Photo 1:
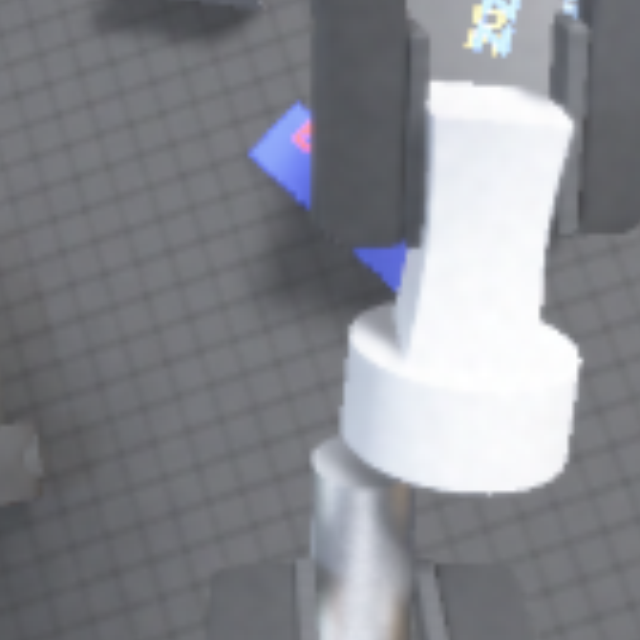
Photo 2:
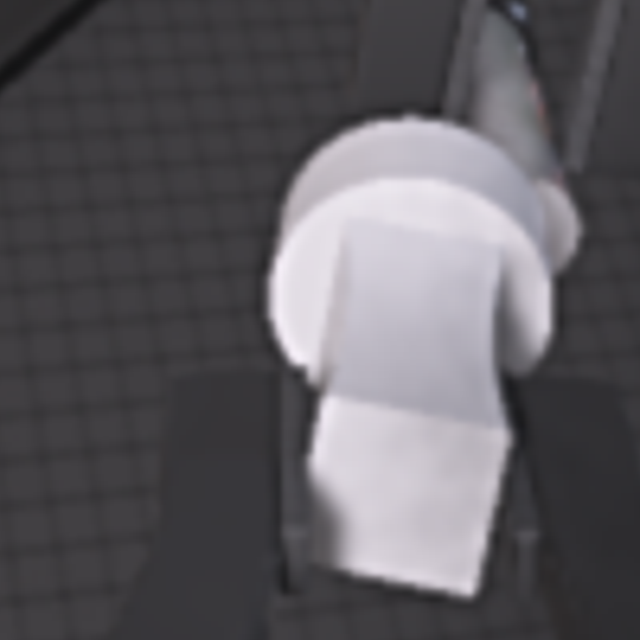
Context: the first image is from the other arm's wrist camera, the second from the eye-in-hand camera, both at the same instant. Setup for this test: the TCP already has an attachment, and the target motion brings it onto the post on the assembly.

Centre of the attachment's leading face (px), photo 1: [452, 440]
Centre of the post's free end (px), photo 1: [364, 460]
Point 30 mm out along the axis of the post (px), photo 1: [371, 110]
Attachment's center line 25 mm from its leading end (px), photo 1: [487, 146]
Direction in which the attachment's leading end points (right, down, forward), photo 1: [-0.08, 0.97, 0.22]
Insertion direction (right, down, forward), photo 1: [0.00, 0.96, 0.29]
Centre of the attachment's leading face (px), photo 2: [414, 237]
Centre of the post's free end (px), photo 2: [517, 231]
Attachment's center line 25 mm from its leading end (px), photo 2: [401, 458]
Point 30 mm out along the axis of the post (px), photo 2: [578, 475]
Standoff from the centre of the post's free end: 1.1 mm
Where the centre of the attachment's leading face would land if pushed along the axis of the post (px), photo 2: [413, 229]
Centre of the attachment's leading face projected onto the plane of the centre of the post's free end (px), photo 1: [452, 452]

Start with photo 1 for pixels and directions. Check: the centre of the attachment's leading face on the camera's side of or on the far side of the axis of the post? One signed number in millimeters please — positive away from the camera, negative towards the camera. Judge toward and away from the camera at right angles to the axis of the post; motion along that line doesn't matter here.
1.9

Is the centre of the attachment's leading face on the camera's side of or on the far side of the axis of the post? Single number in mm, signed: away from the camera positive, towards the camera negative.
1.9

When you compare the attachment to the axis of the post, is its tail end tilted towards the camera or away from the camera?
Away

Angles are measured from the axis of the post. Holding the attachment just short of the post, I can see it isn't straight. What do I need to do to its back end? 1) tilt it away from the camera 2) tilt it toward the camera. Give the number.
2

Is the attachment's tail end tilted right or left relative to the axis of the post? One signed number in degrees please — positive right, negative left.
4

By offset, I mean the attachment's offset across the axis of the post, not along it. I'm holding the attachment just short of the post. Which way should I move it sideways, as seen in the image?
Left.

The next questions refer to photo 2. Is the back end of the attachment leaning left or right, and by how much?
Left, 6°
